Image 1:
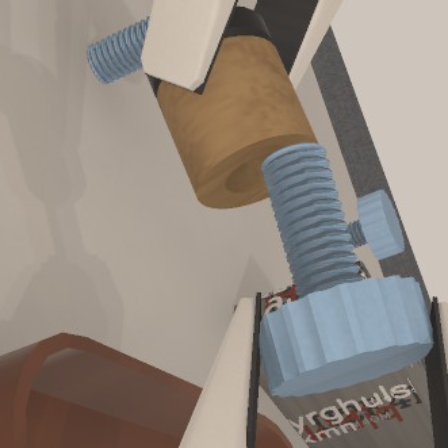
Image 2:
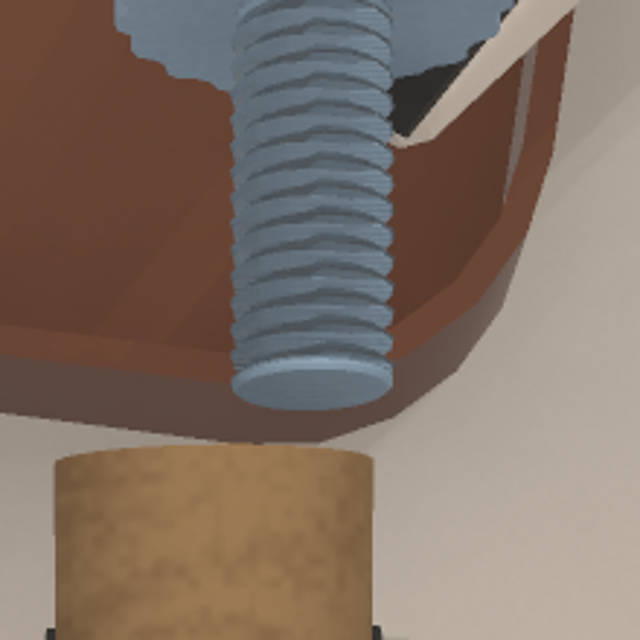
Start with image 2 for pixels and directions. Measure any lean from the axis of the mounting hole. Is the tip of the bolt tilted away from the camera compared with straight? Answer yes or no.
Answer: no

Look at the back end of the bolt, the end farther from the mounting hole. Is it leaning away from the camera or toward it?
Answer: Away

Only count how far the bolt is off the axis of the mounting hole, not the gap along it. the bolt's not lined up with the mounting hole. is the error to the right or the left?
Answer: to the right

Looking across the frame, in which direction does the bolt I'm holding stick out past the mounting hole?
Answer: To the right.

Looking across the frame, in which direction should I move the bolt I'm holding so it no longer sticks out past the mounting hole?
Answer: To the left.

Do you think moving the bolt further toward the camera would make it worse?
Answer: Yes
